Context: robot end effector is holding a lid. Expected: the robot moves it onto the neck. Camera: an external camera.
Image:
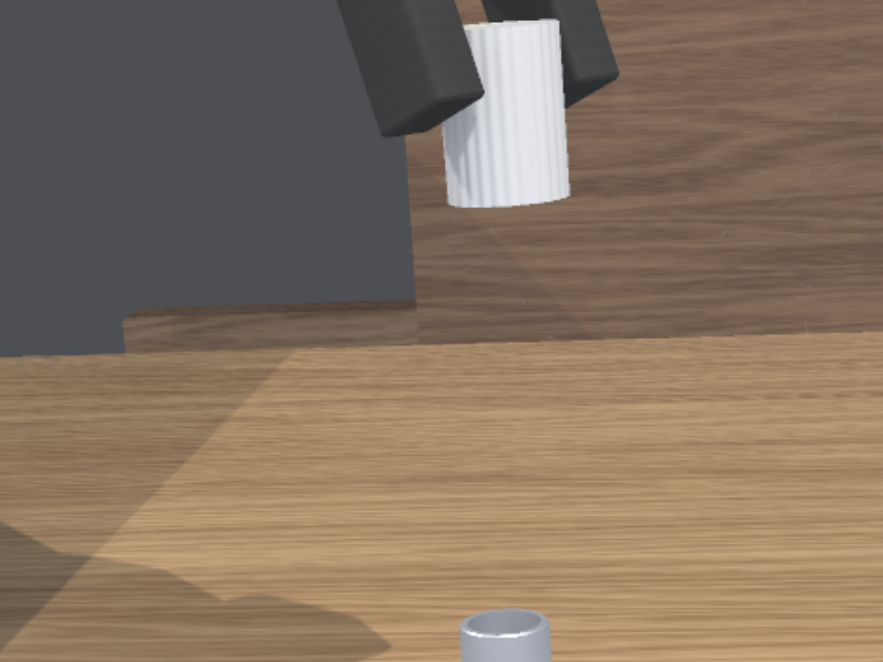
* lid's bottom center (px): (509,199)
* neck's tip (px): (504,621)
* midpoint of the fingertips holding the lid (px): (503,106)
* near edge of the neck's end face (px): (504,635)
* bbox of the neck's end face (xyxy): [459, 608, 549, 635]
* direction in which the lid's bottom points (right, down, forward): [0.07, 0.95, 0.32]
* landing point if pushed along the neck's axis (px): (530,613)
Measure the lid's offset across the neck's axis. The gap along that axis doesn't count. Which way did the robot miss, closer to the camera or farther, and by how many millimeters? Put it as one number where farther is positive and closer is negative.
+3.6 mm
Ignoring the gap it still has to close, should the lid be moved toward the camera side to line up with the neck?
Yes
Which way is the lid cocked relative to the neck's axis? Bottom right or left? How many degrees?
right, 1 degree
